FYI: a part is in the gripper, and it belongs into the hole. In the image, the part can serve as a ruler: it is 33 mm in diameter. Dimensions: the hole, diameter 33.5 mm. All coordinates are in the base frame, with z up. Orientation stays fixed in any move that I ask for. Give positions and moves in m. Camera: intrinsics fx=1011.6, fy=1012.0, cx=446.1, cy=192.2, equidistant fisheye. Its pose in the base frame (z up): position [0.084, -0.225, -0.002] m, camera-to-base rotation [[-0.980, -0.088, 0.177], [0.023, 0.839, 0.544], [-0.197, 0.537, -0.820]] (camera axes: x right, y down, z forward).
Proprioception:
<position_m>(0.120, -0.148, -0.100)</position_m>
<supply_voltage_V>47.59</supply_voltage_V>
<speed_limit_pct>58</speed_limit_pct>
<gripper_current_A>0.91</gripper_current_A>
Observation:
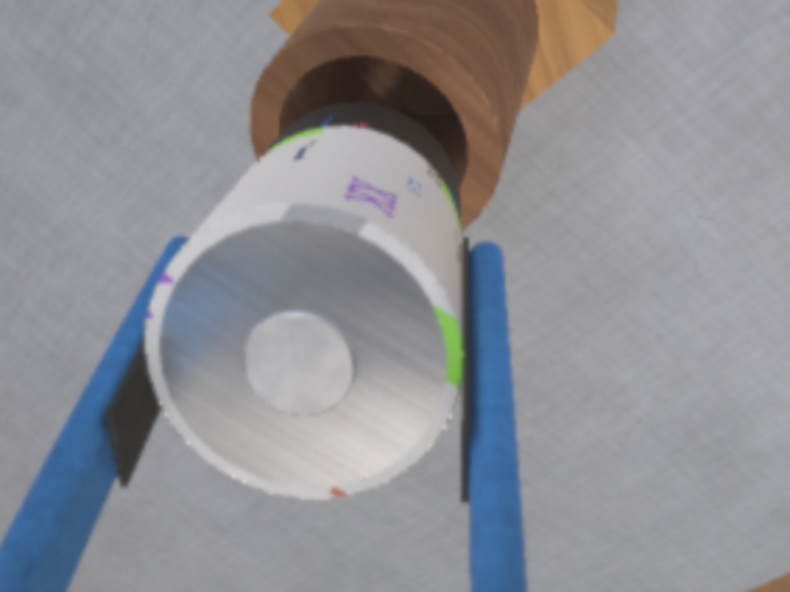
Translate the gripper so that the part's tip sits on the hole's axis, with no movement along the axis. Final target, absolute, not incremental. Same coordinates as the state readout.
(0.122, -0.150, -0.100)
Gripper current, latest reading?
0.91 A
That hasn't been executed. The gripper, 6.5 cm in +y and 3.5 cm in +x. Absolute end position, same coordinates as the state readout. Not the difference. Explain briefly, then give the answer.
Now at (0.120, -0.148, -0.100)
Move by (0.035, 0.065, 0.000)
x: 0.120 + 0.035 = 0.155
y: -0.148 + 0.065 = -0.083
z: -0.100 + 0.000 = -0.100
So: (0.155, -0.083, -0.100)
